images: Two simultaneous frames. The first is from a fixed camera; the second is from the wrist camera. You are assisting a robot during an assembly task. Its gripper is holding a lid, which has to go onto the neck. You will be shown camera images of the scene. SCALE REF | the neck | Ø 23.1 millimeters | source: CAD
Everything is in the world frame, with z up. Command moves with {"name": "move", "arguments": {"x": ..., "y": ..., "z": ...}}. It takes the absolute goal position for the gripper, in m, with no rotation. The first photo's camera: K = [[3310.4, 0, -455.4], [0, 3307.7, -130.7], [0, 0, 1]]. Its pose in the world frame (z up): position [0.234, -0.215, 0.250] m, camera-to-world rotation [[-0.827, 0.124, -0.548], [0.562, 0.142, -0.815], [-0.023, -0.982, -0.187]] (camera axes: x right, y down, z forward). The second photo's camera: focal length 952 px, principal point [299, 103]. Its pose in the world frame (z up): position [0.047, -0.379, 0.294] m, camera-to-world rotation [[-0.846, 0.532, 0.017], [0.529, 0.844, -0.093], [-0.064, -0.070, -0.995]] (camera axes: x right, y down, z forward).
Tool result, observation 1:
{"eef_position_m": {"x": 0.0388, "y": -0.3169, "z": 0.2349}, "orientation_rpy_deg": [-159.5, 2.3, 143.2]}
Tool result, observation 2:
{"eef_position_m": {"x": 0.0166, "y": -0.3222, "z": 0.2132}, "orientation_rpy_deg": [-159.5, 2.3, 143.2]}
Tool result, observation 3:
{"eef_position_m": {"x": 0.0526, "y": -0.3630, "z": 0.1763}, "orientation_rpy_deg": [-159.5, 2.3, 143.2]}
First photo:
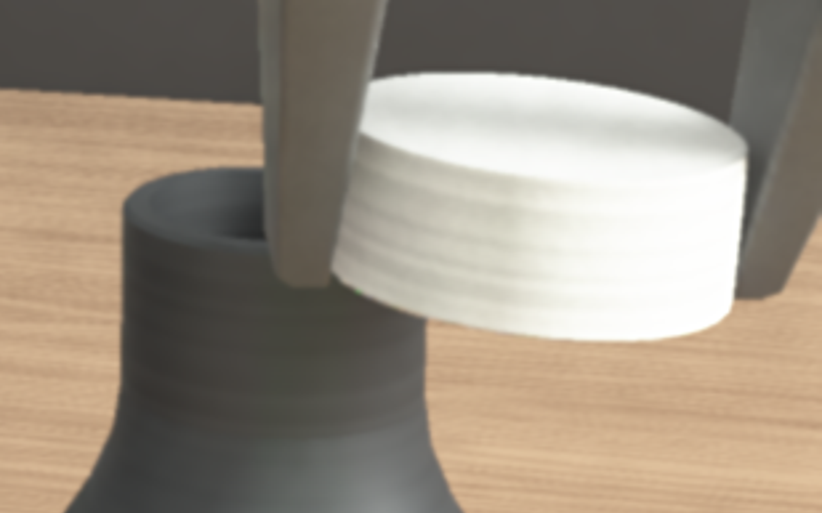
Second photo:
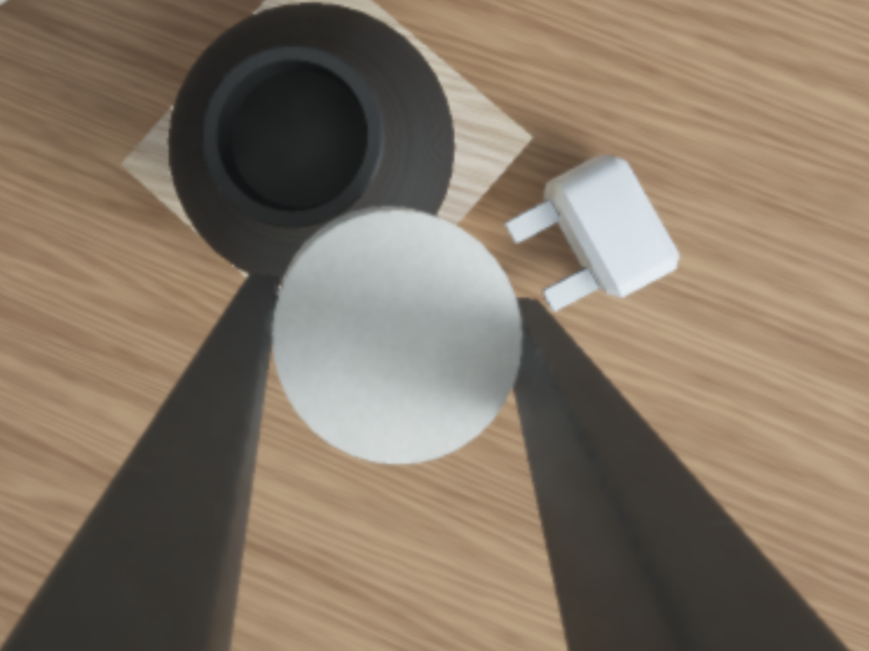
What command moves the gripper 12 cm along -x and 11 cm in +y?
{"name": "move", "arguments": {"x": -0.0674, "y": -0.2530, "z": 0.1763}}
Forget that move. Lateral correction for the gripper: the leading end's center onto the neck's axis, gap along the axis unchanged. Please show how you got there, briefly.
Now at {"x": 0.0526, "y": -0.3630, "z": 0.1763}
Move by {"x": -0.0019, "y": -0.0253, "z": 0.0000}
x: 0.0526 - 0.0019 = 0.0507
y: -0.3630 - 0.0253 = -0.3883
z: 0.1763 + 0.0000 = 0.1763
Answer: {"name": "move", "arguments": {"x": 0.0507, "y": -0.3883, "z": 0.1763}}
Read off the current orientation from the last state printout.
[-159.5, 2.3, 143.2]
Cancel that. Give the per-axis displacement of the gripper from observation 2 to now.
{"x": 0.0360, "y": -0.0408, "z": -0.0369}
